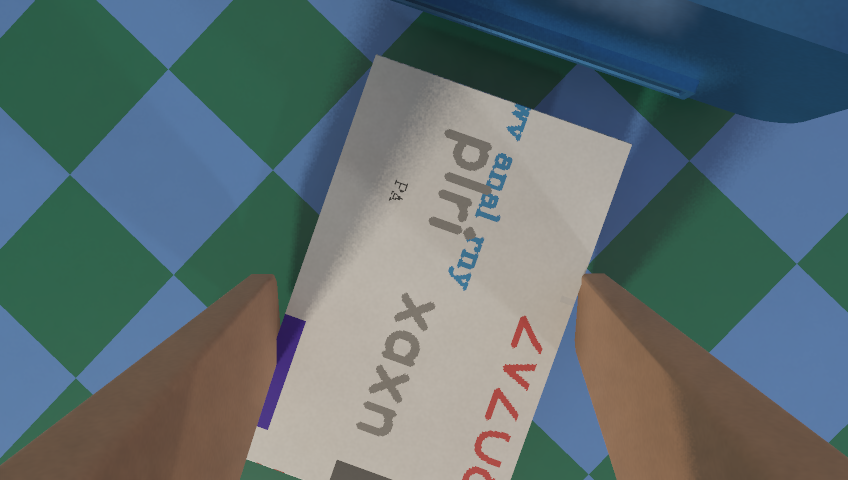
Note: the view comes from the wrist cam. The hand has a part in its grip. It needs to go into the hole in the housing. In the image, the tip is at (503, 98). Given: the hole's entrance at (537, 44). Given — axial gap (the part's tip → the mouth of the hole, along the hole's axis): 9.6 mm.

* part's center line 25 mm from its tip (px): (461, 217)
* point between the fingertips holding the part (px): (427, 311)
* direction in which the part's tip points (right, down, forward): [0.33, -0.94, -0.03]
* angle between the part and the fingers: 74 degrees
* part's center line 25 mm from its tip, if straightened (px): (462, 217)
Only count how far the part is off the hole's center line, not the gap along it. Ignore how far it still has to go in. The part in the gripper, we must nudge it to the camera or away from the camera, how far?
To the camera, 9.1 mm.
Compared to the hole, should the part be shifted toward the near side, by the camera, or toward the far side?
Toward the near side, 9.1 mm.
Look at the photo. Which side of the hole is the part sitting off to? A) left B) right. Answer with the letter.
A
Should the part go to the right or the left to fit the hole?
It should go to the right.
